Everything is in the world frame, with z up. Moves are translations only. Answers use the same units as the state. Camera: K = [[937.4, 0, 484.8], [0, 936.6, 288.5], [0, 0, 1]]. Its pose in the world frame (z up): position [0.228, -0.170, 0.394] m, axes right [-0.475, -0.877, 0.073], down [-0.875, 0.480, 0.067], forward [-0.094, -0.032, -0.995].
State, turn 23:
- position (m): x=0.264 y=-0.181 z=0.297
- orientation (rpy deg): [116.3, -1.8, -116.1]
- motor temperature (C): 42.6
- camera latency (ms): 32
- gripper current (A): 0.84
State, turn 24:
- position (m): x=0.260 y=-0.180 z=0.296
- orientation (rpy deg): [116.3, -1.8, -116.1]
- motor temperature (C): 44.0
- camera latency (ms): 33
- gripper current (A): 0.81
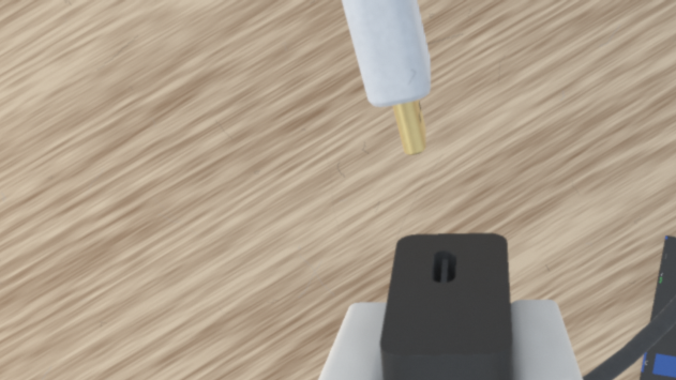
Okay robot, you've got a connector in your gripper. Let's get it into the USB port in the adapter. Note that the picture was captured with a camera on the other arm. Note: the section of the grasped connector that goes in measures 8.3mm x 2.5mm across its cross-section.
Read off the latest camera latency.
33 ms

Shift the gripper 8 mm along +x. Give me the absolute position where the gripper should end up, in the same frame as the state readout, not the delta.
x=0.268 y=-0.180 z=0.296
